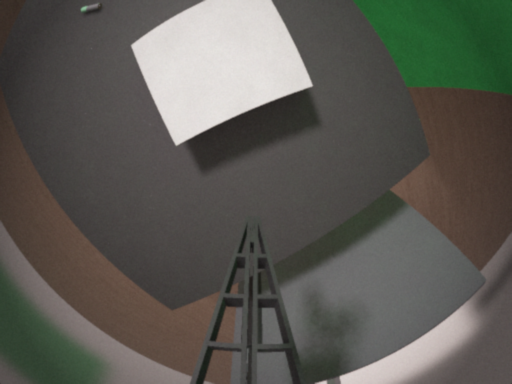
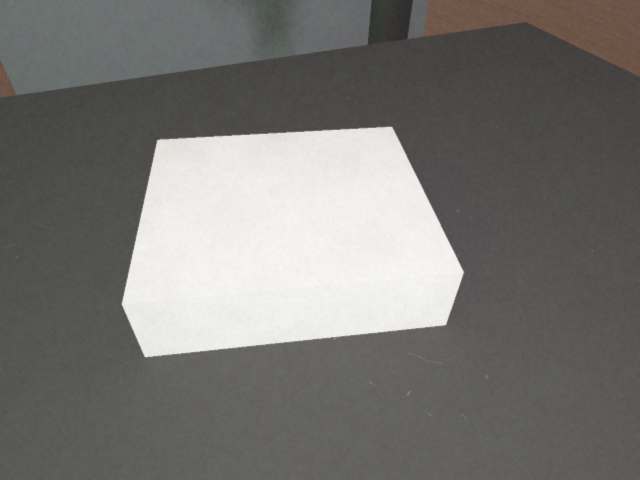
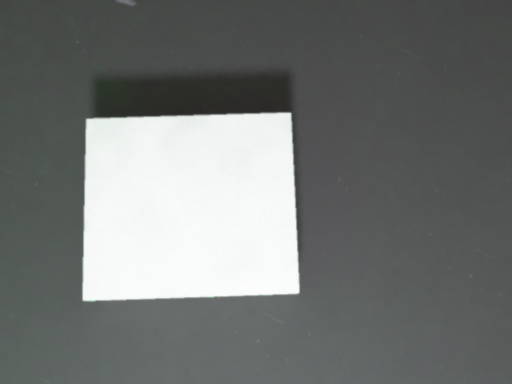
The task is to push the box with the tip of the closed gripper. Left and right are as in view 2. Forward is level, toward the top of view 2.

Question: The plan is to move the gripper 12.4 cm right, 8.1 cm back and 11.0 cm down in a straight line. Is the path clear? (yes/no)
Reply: yes
